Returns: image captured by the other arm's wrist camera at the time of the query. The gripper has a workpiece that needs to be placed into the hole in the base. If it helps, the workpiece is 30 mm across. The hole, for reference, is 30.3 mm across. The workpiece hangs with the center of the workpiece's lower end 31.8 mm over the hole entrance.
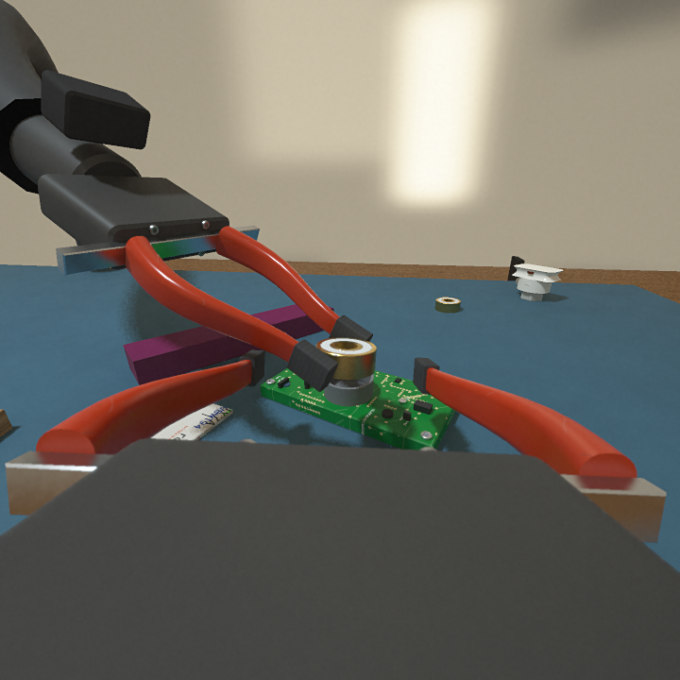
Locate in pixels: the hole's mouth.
(348, 375)

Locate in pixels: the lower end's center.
(345, 367)

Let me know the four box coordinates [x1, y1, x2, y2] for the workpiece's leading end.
[315, 357, 374, 379]

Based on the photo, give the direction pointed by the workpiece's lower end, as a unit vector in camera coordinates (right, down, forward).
[-0.04, 0.96, 0.28]

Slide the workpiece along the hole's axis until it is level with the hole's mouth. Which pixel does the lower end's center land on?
(345, 419)

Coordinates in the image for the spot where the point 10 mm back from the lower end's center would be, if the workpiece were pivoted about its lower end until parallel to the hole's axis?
(345, 349)

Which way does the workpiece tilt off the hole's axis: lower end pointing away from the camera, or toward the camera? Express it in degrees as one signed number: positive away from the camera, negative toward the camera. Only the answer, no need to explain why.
-7

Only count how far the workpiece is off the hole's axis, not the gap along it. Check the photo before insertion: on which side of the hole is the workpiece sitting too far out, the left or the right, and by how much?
The left, 2 mm

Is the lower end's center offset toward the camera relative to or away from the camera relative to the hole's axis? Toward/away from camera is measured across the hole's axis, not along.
toward
